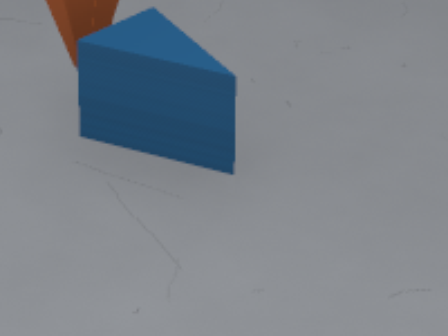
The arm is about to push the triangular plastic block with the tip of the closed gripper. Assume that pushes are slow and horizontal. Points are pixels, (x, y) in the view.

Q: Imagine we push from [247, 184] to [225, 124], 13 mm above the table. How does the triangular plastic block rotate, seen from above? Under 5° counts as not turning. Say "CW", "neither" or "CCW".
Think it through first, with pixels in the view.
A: In the view, it goes mostly up.
The center of mass is at [154, 89]. Projected to the push's height, it's at [154, 101].
The push's line passes right of the center of mass.
Pushing up, right of the center of mass, turns it counterclockwise.
Answer: CCW
